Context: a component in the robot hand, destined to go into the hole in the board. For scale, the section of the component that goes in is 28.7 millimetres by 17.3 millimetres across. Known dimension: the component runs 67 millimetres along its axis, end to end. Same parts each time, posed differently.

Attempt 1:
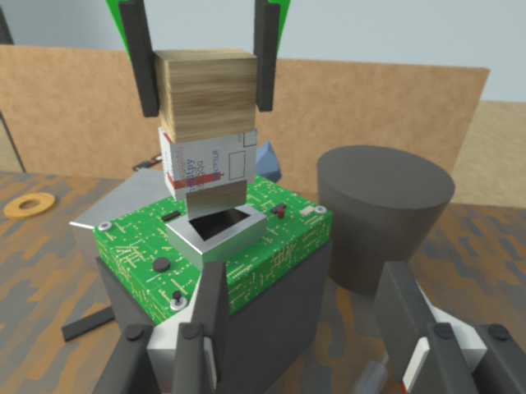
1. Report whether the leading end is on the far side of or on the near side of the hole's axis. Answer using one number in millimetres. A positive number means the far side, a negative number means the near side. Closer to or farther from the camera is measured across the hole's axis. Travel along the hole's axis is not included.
-0.4
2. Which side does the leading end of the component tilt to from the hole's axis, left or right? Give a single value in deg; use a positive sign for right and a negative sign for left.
-2
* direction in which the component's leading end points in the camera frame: [-0.07, 0.83, 0.56]

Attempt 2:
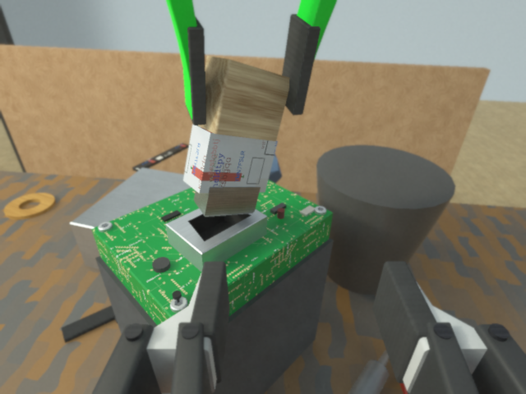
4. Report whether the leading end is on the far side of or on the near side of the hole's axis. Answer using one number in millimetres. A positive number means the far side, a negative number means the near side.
1.3
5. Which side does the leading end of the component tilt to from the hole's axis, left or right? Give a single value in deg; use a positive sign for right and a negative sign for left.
-14
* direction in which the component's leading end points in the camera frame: [-0.23, 0.93, 0.29]

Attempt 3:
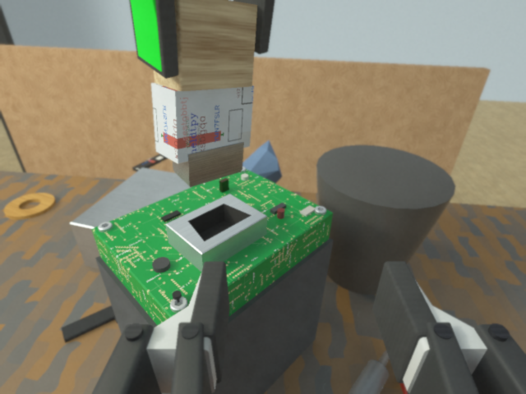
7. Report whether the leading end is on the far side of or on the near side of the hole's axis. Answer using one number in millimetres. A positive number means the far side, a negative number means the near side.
-2.5
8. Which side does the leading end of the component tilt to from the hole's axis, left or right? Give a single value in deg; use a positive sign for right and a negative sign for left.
-4
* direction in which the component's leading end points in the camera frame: [-0.09, 0.89, 0.45]

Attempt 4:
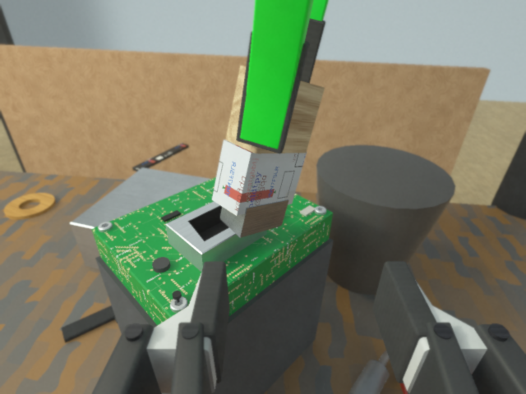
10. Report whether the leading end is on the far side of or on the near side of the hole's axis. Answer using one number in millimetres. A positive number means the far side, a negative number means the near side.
-10.5
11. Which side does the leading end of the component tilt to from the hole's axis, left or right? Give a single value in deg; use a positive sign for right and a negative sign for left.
-13
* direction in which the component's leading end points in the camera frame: [-0.23, 0.91, 0.33]

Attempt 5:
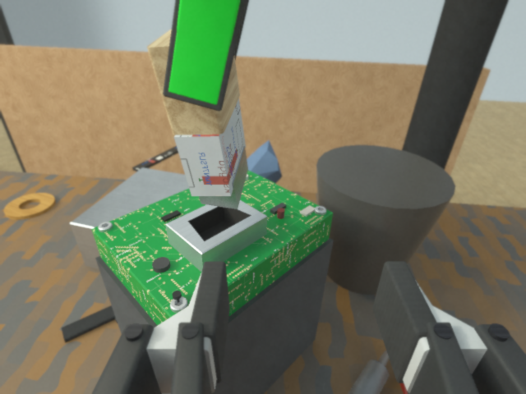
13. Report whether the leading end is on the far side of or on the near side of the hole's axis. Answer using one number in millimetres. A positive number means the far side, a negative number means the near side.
-3.7
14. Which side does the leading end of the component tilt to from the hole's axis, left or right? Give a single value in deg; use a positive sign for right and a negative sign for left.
7
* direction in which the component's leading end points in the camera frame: [0.08, 0.77, 0.63]

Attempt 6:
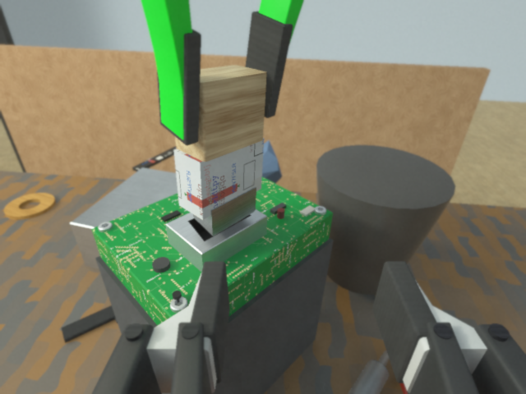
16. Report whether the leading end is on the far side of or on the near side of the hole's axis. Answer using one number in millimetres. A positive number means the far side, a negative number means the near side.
-3.1
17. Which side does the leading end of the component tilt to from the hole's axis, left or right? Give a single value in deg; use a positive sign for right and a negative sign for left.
-2
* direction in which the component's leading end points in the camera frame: [-0.06, 0.86, 0.51]

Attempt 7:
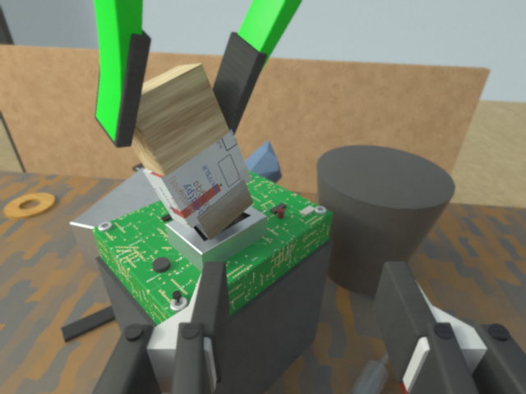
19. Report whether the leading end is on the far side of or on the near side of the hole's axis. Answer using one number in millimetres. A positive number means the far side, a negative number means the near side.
-4.2
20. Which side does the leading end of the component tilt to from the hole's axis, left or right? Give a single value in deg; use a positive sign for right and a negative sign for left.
19
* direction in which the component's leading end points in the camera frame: [0.30, 0.78, 0.54]

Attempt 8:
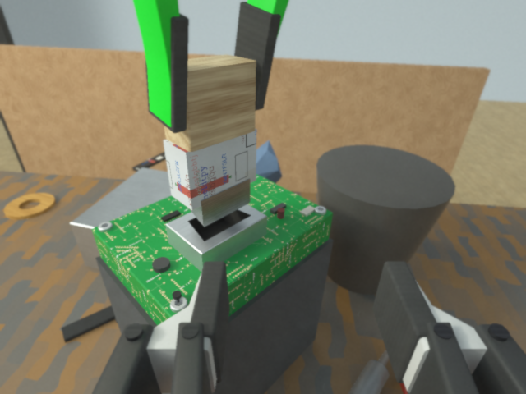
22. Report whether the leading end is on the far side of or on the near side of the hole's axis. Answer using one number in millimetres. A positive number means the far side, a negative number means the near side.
0.0
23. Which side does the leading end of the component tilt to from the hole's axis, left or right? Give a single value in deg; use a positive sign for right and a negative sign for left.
0
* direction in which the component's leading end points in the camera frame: [-0.03, 0.85, 0.53]
